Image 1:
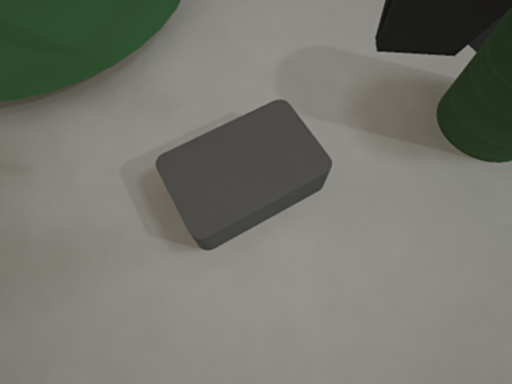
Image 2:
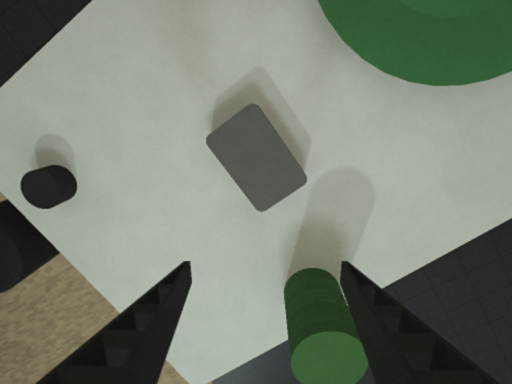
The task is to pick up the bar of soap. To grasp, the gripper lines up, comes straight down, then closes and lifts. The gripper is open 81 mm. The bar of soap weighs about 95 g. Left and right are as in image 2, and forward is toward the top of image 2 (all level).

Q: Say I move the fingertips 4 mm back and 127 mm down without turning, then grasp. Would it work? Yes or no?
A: No

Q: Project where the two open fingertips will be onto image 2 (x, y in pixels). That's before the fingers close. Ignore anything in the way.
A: [222, 203] and [306, 202]

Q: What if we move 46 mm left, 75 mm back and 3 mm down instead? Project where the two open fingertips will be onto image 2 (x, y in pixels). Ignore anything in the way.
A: [128, 371] and [255, 373]

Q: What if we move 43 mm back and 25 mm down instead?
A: [205, 308] and [326, 309]
